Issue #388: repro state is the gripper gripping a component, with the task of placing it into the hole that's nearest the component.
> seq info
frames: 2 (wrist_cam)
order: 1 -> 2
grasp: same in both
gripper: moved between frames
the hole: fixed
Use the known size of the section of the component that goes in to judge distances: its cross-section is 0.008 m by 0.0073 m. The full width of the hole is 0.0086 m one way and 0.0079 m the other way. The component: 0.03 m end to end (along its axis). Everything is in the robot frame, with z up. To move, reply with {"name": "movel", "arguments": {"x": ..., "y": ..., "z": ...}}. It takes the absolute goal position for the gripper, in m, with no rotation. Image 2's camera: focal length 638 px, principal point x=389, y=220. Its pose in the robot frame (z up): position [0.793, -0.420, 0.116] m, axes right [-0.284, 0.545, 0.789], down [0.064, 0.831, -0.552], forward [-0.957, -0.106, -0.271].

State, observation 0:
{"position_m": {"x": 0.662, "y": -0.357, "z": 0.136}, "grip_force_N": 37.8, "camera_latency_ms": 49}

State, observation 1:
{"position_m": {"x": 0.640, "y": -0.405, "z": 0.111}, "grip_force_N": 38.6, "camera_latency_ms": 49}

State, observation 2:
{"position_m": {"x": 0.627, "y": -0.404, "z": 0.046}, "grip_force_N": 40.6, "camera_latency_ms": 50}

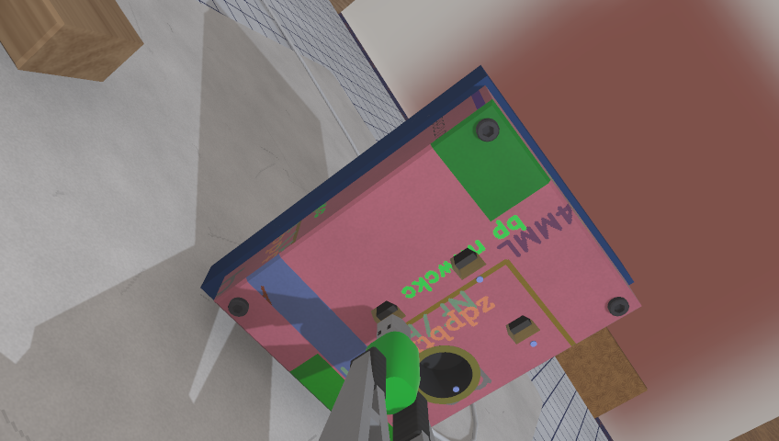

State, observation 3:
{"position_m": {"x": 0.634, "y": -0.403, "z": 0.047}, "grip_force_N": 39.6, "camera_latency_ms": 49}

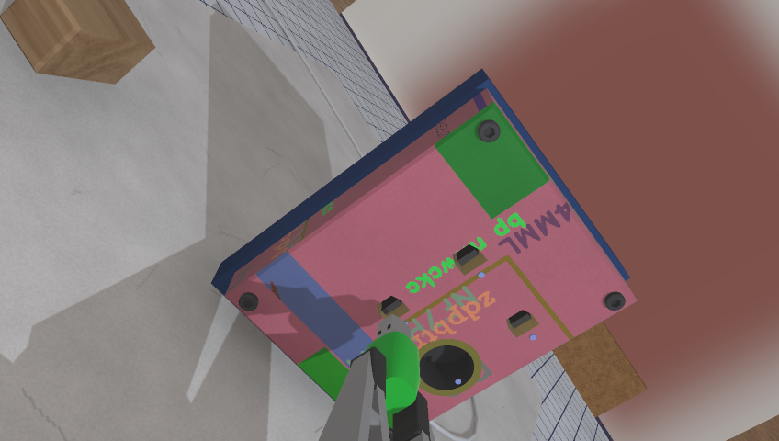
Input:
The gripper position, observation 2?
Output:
{"x": 0.627, "y": -0.404, "z": 0.046}

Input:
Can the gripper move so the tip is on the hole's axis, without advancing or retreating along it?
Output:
{"name": "movel", "arguments": {"x": 0.634, "y": -0.403, "z": 0.047}}

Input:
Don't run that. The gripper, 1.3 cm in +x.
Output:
{"name": "movel", "arguments": {"x": 0.647, "y": -0.403, "z": 0.047}}
